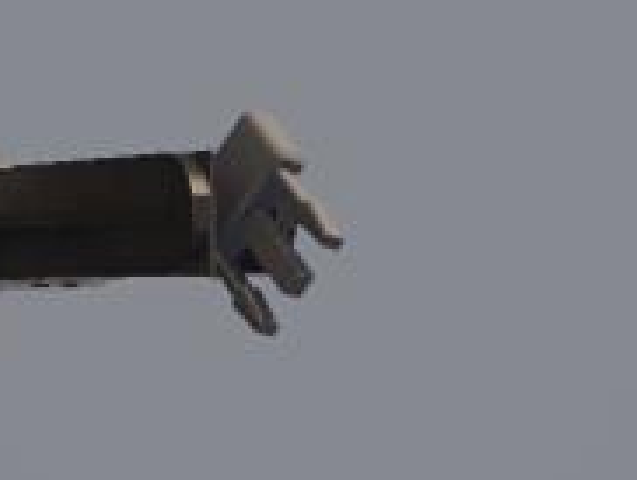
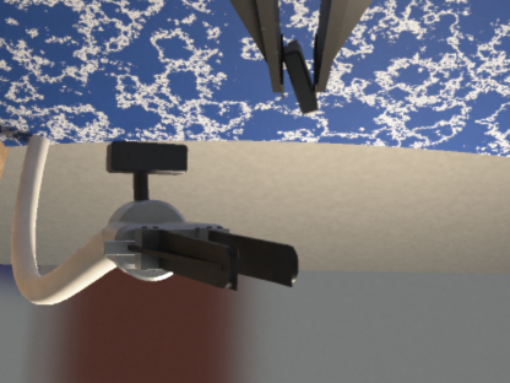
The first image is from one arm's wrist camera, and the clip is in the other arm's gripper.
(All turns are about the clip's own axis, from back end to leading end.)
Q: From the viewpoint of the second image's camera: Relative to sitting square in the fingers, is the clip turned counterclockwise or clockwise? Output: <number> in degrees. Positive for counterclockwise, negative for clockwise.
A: +18
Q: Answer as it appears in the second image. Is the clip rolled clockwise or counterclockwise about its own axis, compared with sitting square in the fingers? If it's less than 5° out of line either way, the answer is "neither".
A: Counterclockwise
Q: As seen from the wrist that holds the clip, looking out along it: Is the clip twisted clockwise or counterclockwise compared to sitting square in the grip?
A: Counterclockwise
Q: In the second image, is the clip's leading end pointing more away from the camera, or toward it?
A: Away
